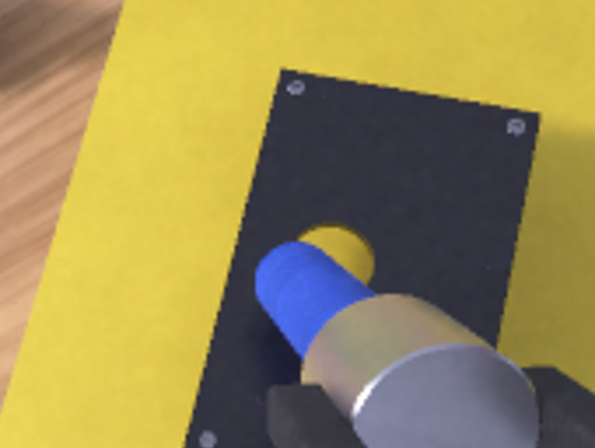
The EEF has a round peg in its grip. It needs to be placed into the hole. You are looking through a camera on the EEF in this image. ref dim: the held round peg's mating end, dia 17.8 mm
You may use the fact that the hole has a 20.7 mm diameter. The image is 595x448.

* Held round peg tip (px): [294, 280]
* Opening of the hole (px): [331, 260]
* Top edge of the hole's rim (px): [328, 222]
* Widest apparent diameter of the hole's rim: 84 px
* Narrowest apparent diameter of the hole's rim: 78 px
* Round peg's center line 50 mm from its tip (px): [373, 363]
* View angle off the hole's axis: 17 degrees
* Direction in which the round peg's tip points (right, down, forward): [-0.02, -0.28, 0.96]
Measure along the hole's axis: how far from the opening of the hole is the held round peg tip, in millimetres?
Hard to tell at this size: about 21 to 45 mm. A closer look would help.
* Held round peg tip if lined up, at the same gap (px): [345, 225]
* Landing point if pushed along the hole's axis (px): [287, 309]
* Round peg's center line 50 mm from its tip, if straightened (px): [314, 205]
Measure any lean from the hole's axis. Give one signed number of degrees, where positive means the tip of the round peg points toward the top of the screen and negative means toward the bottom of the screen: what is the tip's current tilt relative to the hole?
30
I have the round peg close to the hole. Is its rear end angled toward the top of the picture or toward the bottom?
Bottom
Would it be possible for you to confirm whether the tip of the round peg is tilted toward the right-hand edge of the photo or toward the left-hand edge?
It is tilted toward the left-hand edge.
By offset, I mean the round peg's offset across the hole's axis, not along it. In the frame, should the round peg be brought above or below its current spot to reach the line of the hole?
Above
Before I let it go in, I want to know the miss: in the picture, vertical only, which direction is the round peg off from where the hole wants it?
Down
